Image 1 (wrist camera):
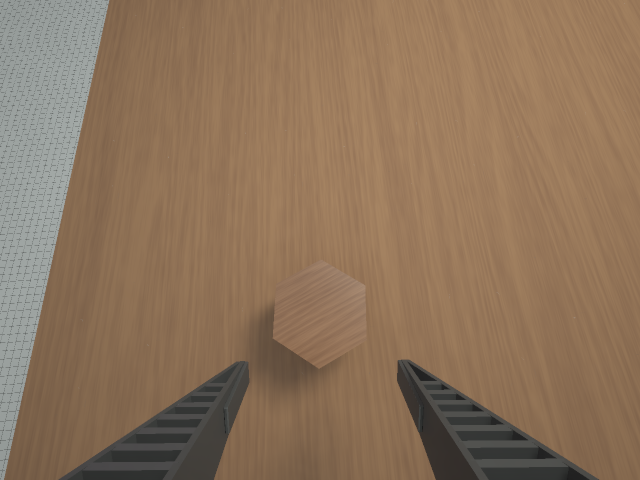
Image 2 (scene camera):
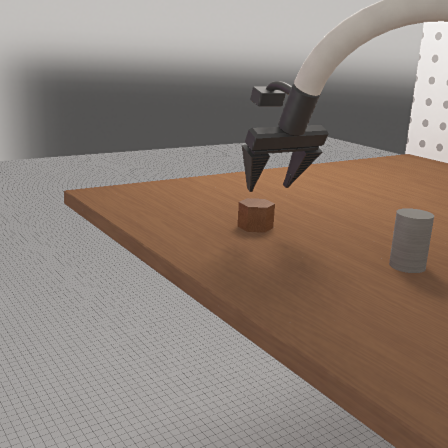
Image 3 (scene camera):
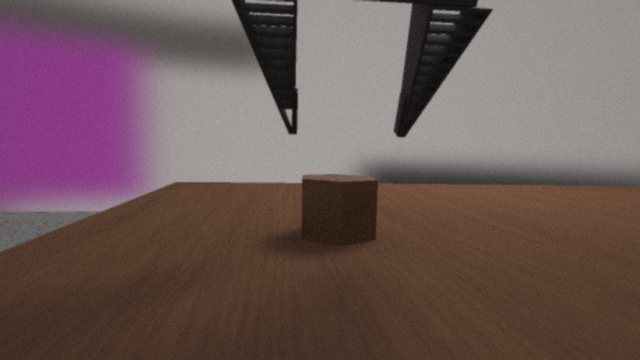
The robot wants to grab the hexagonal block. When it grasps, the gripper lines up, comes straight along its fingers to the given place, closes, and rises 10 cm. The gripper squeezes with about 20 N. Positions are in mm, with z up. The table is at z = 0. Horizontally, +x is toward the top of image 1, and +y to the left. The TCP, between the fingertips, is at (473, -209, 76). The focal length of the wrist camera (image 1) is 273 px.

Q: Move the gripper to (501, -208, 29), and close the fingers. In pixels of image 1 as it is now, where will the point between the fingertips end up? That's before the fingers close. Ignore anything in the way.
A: (319, 309)

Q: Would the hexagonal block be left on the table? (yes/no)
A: no

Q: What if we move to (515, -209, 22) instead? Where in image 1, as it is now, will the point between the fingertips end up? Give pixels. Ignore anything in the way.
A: (322, 288)

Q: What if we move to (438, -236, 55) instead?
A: (378, 441)

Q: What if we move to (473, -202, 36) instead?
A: (309, 358)

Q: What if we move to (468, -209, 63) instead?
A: (322, 377)
